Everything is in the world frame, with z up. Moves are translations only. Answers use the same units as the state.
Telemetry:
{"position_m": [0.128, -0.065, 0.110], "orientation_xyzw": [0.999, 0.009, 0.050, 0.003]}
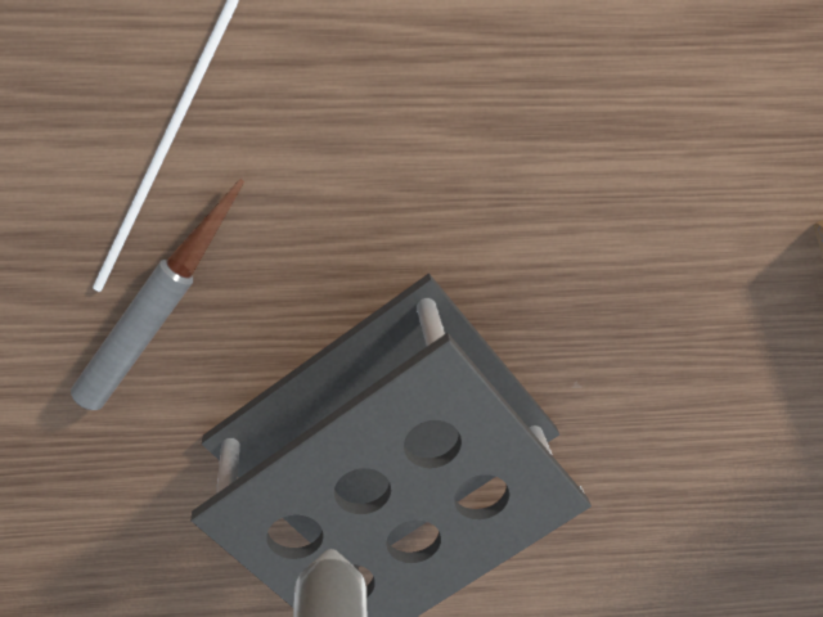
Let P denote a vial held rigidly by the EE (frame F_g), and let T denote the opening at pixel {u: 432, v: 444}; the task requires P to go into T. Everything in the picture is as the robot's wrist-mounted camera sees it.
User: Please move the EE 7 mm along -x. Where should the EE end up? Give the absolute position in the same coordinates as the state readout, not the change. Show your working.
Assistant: Now at [0.128, -0.065, 0.110]
Move by [-0.007, 0.000, 0.000]
x: 0.128 - 0.007 = 0.121
y: -0.065 + 0.000 = -0.065
z: 0.110 + 0.000 = 0.110
Answer: [0.121, -0.065, 0.110]

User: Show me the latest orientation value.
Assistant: [0.999, 0.009, 0.050, 0.003]
